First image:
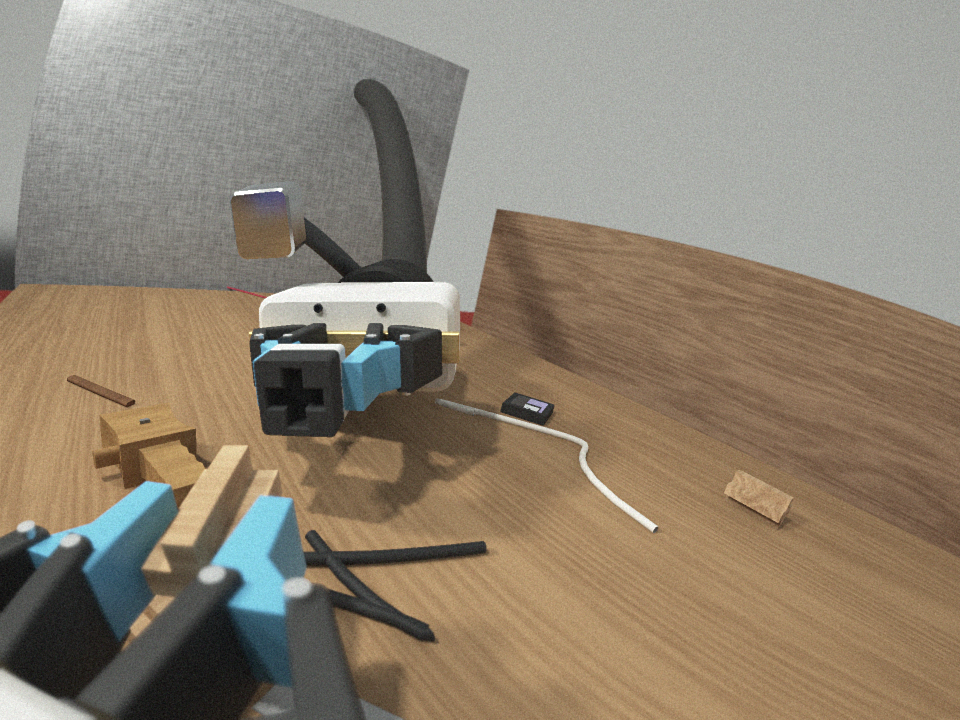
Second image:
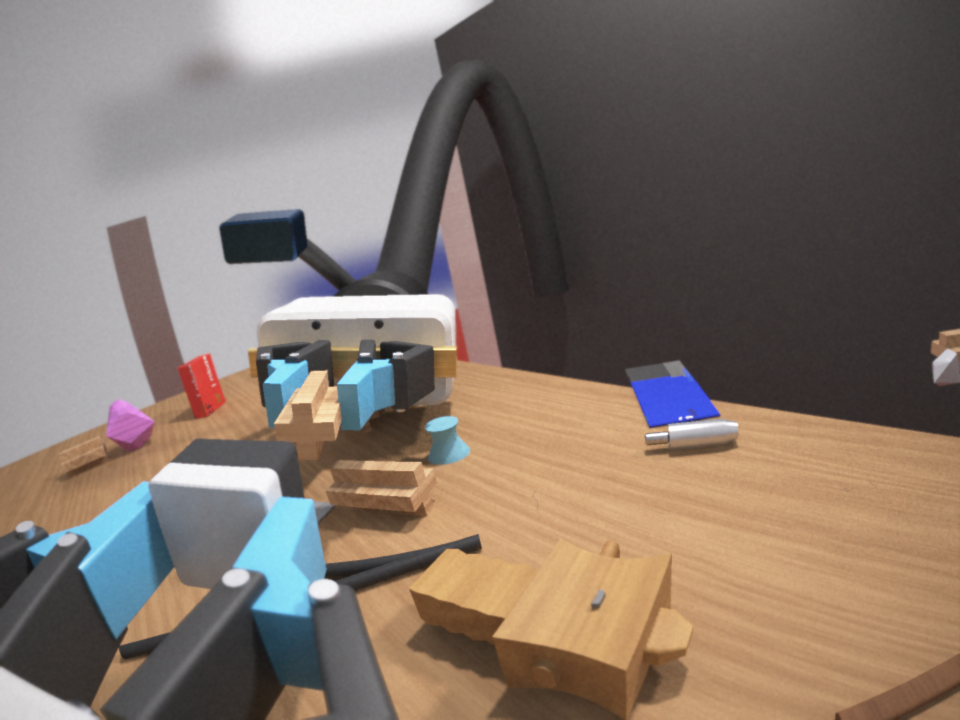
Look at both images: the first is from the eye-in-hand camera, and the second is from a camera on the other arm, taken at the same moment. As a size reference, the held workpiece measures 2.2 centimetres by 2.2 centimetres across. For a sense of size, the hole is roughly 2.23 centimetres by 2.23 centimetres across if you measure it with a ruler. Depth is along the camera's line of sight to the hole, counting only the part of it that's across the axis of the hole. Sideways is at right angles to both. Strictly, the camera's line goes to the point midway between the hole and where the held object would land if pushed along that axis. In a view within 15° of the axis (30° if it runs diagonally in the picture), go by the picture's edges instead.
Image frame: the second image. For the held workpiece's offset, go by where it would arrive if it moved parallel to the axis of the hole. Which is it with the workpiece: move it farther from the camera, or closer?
Move it closer to the camera, 4.4 mm.

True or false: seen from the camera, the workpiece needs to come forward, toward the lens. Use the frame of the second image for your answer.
True

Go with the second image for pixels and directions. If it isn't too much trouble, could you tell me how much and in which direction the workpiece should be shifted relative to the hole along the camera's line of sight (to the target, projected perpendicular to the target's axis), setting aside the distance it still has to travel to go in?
4.4 mm toward the camera

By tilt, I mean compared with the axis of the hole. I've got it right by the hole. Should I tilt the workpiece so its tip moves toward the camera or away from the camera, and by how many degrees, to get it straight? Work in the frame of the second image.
Tip away from the camera, 5°

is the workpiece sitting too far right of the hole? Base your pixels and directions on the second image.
yes

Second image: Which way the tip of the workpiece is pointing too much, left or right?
It points too much to the right.

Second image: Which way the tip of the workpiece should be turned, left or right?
It should be turned to the left.

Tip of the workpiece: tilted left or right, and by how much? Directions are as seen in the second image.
Right by 4°
